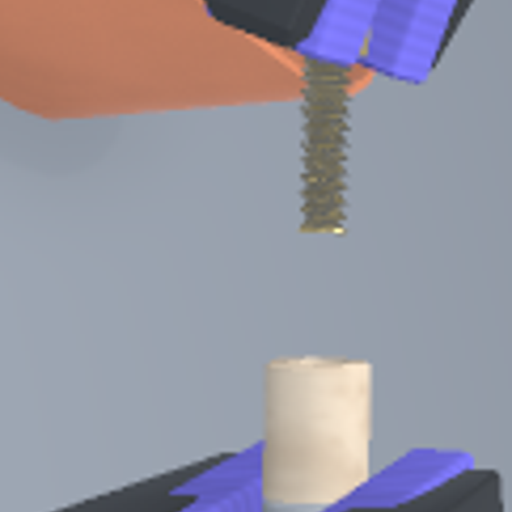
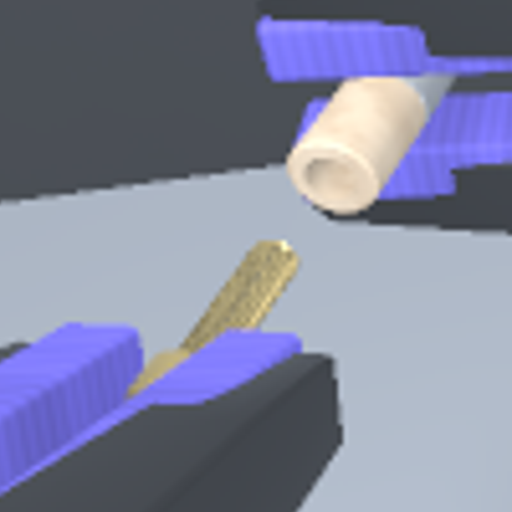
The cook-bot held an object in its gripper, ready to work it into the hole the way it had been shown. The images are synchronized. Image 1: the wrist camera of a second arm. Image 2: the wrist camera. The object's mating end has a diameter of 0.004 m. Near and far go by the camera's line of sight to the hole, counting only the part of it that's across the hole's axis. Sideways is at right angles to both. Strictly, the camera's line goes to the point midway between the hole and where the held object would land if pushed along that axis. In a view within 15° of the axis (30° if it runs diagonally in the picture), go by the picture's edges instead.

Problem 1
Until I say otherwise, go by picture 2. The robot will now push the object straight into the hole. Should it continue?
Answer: Yes. It's lined up and straight, so slide it straight in.
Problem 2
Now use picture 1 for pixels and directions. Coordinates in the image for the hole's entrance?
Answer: (319, 361)
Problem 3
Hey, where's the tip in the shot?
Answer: (322, 232)
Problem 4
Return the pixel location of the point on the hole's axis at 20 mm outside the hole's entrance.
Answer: (325, 130)
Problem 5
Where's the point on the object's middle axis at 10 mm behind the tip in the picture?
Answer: (325, 116)
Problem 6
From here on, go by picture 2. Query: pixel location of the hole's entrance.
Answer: (331, 179)
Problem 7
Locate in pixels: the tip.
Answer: (276, 256)
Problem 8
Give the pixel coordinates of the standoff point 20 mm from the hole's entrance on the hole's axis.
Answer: (228, 324)
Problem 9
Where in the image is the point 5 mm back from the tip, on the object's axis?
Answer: (249, 294)
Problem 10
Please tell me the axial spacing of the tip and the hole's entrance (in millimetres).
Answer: 11.2 mm
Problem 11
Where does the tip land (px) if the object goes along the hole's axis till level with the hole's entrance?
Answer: (331, 179)
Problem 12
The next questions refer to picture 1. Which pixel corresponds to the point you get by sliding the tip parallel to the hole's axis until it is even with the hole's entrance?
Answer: (319, 361)
